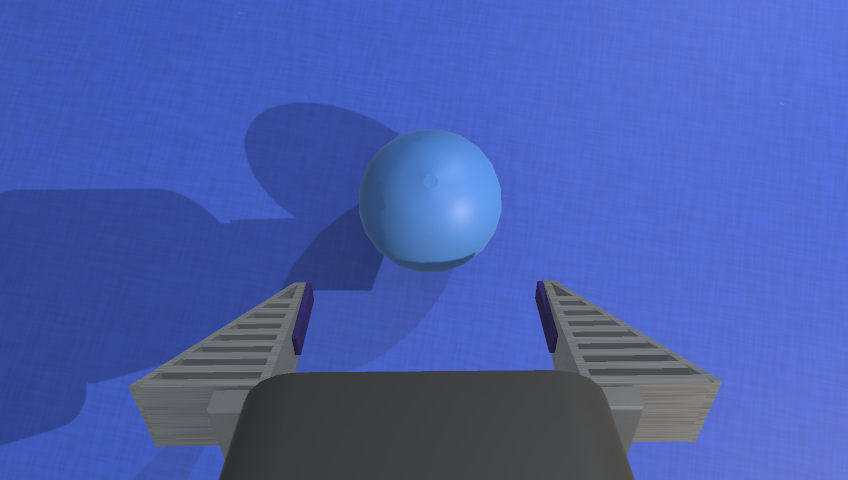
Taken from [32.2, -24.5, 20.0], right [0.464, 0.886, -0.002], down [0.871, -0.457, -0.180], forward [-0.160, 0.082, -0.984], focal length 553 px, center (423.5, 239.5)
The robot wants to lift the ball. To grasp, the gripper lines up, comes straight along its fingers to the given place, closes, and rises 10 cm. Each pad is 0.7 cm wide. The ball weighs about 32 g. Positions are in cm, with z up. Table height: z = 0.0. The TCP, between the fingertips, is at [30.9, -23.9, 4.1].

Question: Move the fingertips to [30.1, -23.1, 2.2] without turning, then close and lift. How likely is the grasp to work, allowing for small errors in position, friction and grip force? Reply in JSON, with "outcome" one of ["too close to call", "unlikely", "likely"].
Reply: {"outcome": "unlikely"}
